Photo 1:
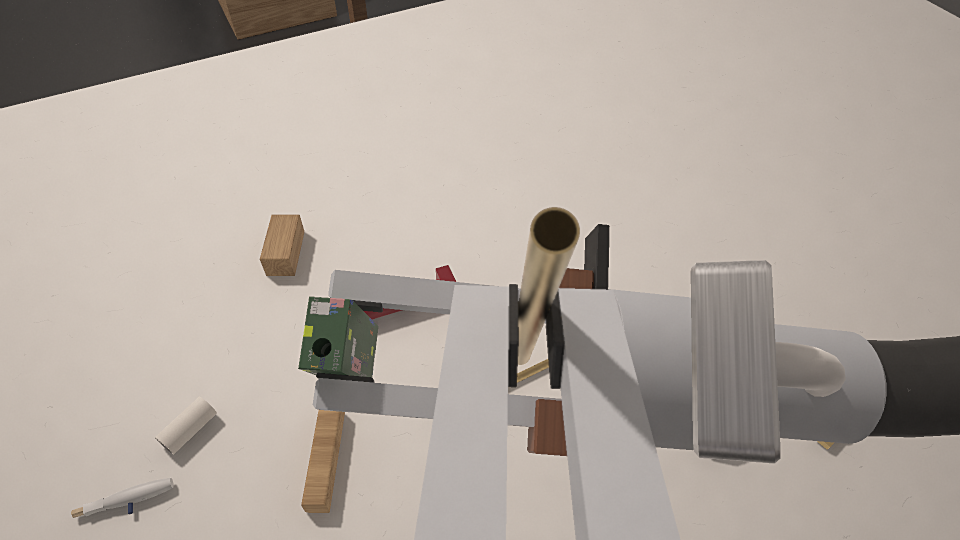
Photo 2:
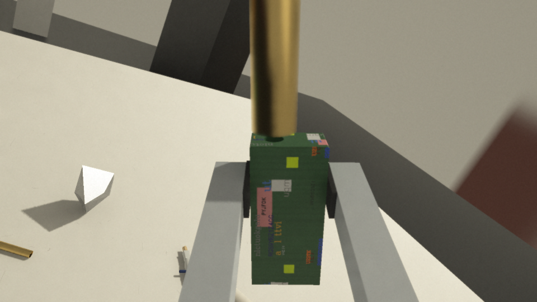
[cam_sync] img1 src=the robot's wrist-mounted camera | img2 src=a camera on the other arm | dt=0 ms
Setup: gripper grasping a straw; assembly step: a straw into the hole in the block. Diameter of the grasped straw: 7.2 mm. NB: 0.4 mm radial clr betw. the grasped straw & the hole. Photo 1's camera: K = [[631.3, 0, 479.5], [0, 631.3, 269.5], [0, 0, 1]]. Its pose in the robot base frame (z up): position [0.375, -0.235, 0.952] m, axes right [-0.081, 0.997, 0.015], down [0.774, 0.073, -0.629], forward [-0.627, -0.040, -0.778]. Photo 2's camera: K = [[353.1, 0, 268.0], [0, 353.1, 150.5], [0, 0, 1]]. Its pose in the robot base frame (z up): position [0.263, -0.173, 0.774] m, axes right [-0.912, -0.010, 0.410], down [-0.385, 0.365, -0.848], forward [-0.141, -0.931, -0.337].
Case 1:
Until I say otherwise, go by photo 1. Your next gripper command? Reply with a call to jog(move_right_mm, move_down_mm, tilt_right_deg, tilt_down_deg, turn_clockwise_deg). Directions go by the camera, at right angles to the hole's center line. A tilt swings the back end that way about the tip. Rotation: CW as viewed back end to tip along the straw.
jog(-79.4, -7.1, 0, 0, 0)

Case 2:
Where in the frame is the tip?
(520, 354)

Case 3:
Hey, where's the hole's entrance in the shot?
(321, 347)

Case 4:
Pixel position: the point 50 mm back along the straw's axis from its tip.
(526, 331)

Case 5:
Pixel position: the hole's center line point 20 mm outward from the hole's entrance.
(308, 339)

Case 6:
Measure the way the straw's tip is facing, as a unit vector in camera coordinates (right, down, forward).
[0.03, 0.26, 0.97]

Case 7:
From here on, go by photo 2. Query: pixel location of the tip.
(273, 129)

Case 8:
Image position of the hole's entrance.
(273, 138)

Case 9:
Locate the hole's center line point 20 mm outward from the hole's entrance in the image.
(274, 89)

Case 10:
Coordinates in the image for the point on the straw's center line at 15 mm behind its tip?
(274, 30)

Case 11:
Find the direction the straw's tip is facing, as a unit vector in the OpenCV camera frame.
[0.00, 0.93, 0.36]

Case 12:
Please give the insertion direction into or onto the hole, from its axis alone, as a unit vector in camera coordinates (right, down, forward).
[0.00, 0.93, 0.37]

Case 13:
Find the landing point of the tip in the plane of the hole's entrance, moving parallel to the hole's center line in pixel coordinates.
(272, 278)

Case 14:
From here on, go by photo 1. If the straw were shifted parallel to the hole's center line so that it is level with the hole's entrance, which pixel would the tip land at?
(517, 364)
